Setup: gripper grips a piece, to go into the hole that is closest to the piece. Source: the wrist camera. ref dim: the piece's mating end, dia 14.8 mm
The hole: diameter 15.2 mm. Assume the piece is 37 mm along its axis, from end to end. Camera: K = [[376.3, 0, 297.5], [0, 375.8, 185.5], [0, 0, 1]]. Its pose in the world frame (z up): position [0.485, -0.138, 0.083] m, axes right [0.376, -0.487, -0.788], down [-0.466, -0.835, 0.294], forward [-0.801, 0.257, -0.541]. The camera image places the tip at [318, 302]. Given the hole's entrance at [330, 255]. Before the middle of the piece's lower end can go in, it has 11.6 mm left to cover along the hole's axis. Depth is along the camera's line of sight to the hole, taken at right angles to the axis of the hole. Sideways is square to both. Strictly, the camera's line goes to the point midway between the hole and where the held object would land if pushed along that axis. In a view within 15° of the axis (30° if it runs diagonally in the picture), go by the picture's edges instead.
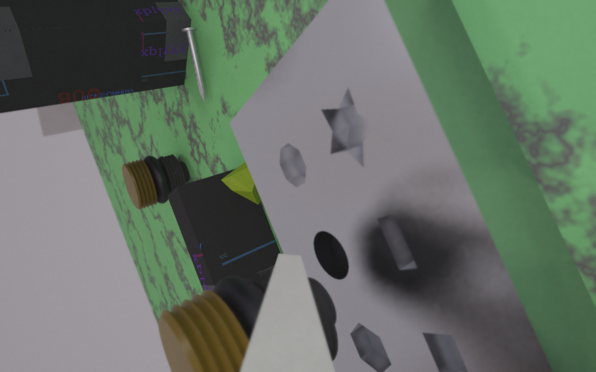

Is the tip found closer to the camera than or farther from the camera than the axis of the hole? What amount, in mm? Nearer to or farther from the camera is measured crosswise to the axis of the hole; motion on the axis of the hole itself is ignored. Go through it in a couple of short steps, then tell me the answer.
Tip at [318, 302], hole at [330, 255]
Gap along the axis ≈ 11.6 mm
Pushed straight in, it lands at [349, 283]
Its miss has a component of 3.1 px closer to the camera
Scale that way ≈ 1.91 px/mm
Offset = 3.1 / 1.91 = 1.6 mm
Answer: 1.6 mm closer

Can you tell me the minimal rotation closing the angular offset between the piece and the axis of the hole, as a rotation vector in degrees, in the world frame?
[0, 0, 0]

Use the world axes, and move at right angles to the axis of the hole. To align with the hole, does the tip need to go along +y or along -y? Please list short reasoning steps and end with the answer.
Move down in the image ≈ -9.4 mm, along [-0.02, -1.00, 0.00]
Move farther from the camera ≈ 1.6 mm, along [-1.00, 0.02, 0.00]
y: -9.4 × -1.0 + 1.6 × 0.02 = 9.4 mm
Answer: +y

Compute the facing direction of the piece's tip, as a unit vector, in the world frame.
[-0.01, 0.00, -1.00]

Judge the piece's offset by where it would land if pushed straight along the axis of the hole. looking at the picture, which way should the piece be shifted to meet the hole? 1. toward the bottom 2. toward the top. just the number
2

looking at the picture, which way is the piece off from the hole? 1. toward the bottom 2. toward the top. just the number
1

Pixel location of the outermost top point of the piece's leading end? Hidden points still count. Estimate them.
[305, 278]

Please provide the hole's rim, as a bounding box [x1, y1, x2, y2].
[313, 231, 348, 279]

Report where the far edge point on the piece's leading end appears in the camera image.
[307, 307]

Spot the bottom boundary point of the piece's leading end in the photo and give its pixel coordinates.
[331, 326]

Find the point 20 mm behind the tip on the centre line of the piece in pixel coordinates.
[254, 341]

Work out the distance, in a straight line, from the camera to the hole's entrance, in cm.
11.2 cm

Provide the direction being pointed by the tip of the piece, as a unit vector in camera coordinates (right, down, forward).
[0.79, -0.29, 0.55]

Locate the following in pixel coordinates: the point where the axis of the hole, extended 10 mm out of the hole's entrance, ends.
[303, 269]

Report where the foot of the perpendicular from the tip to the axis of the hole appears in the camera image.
[298, 272]

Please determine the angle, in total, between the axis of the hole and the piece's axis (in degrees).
0

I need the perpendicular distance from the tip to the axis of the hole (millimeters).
9.5
